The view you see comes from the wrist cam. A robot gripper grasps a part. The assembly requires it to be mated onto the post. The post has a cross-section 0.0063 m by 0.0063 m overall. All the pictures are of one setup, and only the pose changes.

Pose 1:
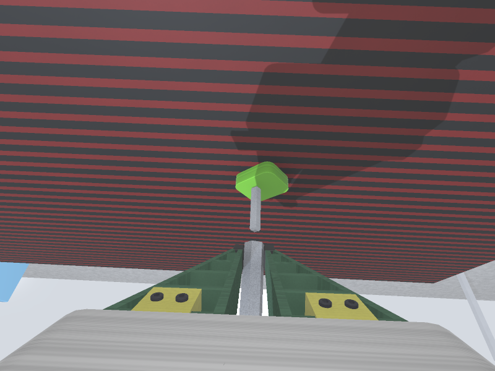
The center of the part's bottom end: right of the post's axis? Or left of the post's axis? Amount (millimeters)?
0.0 mm

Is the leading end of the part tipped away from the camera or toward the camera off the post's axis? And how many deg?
4° toward
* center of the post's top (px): [255, 230]

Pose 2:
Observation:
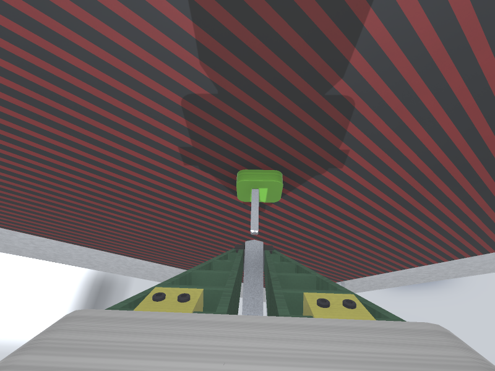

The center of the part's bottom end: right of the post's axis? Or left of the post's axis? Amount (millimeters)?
0.0 mm

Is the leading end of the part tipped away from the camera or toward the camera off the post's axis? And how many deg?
0°
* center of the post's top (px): [254, 233]

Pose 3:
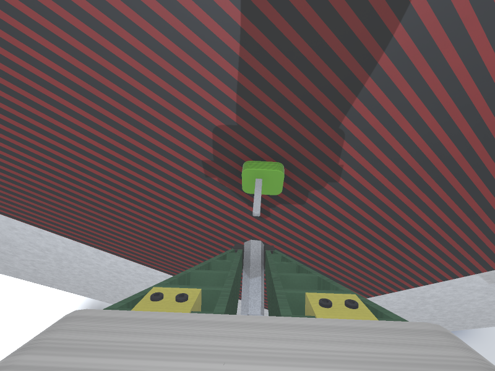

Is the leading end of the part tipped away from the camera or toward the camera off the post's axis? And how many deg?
8° toward
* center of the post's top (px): [256, 214]

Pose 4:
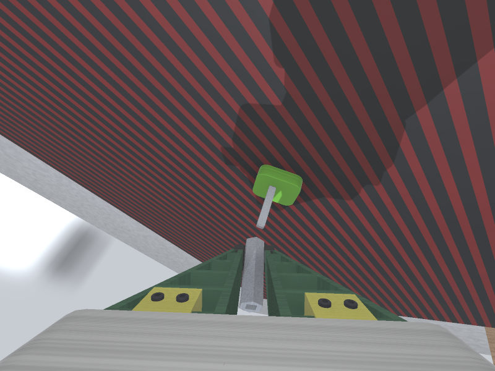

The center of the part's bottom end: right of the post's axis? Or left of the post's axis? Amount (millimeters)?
0.2 mm left

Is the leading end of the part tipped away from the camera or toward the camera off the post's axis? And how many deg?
15° away
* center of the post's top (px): [259, 227]

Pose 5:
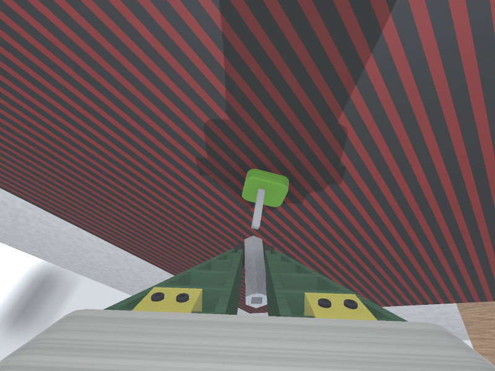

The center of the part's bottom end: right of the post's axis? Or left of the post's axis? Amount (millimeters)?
0.2 mm right

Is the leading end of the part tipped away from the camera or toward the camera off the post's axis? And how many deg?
18° away
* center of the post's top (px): [255, 227]
